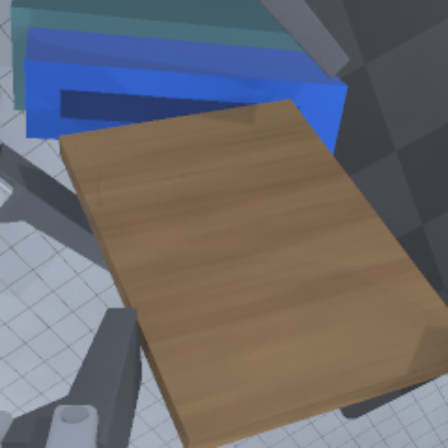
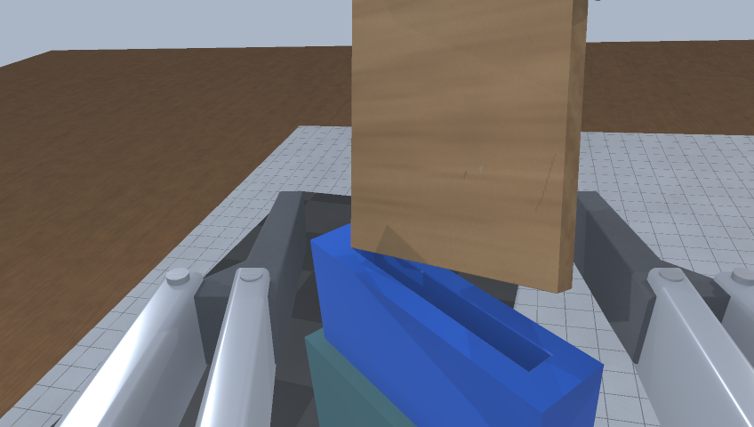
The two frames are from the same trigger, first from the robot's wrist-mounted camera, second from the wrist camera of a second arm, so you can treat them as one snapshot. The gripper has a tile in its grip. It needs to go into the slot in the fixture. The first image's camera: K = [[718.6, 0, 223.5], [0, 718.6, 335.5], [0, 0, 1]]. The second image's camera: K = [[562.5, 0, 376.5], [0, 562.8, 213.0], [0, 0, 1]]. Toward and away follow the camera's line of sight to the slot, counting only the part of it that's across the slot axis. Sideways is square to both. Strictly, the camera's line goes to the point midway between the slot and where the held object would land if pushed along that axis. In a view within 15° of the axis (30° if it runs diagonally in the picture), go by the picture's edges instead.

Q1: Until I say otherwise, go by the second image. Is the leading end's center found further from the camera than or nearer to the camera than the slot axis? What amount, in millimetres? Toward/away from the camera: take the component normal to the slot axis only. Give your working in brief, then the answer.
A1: The second image: leading end at (444, 265), slot at (437, 293)
The first image: leading end at (179, 125), slot at (183, 112)
Let g be the gap along the axis, d the offset away from the second image's camera, and s the offset to the right in the second image
s ≈ 2.1 mm
In the second image it looks 7.4 mm out along the axis: 0.8 g + 0.6 d - 0.01 s = 7.4
In the first image it looks 2.7 mm out along the axis: 0.33 g + 0.9 d + 0.29 s = 2.7
Solving: g = 10.4 mm, d = -1.5 mm
Answer: nearer, 1.5 mm

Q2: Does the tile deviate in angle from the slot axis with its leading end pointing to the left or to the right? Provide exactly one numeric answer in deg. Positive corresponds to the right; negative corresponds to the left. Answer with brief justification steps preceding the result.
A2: Leading end at (444, 265)
50 mm back along its center line: (449, 71)
If it were straight, that would be at (441, 78)
The difference has a component of 9.1 px to the right
At about 4.24 px/mm, that's 9.1 / 4.24 = 2.1 mm
Its tail end leans asin(2.1 / 50) = 2° that way, so its leading end points to the left
Answer: -2

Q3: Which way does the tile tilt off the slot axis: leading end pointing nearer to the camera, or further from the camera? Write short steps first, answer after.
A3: If it were straight, the tile would be seen about 56° from end-on
It's seen about 78° from end-on
Its tail end leans 78 - 56 = 22° further from the camera, so its leading end points nearer to the camera
Answer: nearer

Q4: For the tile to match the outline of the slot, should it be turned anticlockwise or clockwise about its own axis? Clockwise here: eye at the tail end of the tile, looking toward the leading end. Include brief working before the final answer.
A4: Across its leading end, its midline runs from (358, 246) to (564, 291)
Matched to the slot, that would run from (368, 245) to (554, 294)
So it's rolled about 7° anticlockwise
Answer: clockwise

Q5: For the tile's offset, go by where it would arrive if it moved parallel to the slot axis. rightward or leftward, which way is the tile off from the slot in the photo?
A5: rightward

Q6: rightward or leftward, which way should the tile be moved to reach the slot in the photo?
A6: leftward

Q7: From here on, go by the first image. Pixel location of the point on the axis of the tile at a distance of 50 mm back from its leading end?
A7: (250, 246)

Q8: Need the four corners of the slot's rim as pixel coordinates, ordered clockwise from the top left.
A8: (60, 90), (299, 107), (294, 133), (60, 118)

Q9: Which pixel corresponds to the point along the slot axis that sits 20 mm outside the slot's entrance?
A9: (194, 135)

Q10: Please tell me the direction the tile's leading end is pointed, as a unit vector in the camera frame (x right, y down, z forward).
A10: [-0.38, -0.75, 0.54]

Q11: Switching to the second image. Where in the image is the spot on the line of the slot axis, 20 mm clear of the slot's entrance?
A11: (435, 231)

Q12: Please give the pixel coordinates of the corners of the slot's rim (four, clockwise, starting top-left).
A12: (352, 248), (372, 239), (551, 354), (528, 370)

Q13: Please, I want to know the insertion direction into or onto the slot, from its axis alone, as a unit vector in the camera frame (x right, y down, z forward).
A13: [0.07, 0.87, 0.48]

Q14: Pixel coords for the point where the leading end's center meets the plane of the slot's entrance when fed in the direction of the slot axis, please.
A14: (444, 296)

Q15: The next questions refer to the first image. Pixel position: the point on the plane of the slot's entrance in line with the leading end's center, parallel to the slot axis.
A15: (174, 114)

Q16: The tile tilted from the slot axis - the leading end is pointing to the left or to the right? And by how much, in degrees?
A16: left, 5 deg

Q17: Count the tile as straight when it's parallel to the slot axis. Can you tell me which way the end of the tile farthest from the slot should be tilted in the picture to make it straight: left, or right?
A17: Left
